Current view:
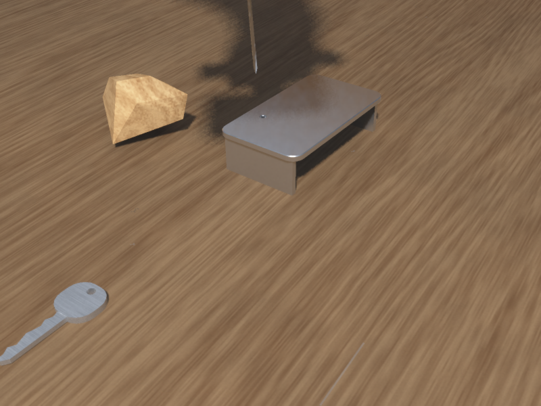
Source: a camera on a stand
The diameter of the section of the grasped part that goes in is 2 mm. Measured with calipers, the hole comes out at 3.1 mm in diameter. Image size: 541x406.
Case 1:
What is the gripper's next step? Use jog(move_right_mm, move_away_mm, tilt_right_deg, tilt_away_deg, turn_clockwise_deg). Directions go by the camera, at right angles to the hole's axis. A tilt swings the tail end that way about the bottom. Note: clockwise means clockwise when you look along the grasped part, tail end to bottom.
jog(3.3, 0.7, 4, 1, 0)

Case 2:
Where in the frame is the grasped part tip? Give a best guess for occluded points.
(255, 73)

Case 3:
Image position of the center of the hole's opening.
(262, 116)

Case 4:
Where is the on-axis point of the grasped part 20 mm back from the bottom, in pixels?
(252, 37)

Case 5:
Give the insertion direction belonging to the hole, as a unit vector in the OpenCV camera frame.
[0.01, 0.82, 0.57]

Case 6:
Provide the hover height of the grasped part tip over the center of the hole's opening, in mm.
26

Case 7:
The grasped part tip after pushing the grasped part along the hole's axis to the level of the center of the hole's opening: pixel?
(257, 117)
